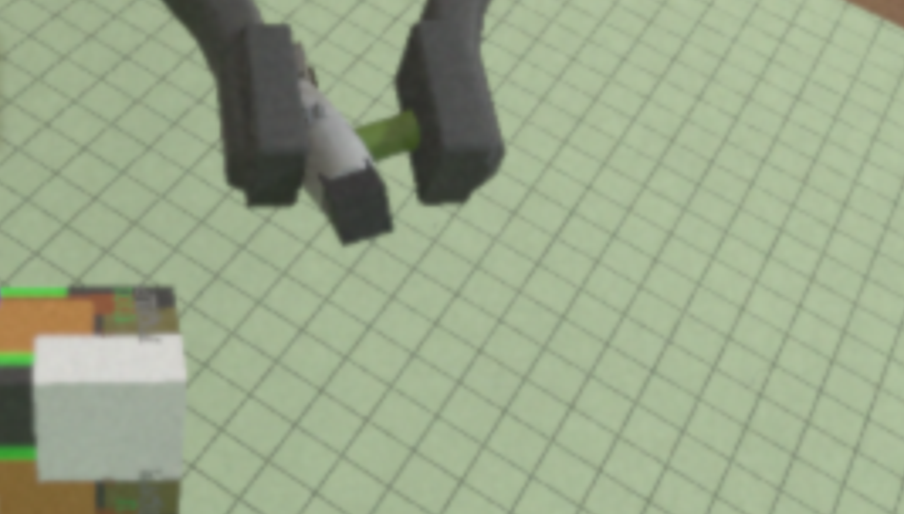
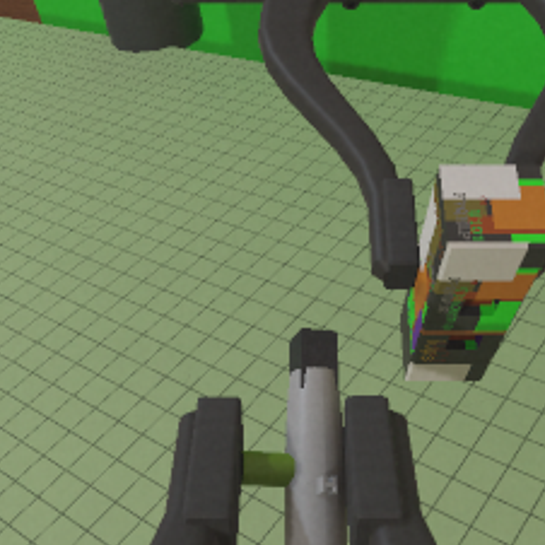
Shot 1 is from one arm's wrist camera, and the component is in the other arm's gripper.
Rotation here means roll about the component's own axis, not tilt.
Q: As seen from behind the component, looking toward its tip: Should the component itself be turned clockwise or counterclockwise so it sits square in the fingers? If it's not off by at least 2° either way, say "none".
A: Counterclockwise

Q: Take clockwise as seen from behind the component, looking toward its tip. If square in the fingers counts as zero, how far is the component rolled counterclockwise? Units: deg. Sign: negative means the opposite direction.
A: -17

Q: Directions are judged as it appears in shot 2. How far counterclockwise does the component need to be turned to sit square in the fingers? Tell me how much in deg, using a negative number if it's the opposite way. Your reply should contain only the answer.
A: 17

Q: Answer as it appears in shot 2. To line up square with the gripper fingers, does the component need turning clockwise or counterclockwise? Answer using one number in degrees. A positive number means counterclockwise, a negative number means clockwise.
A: 17
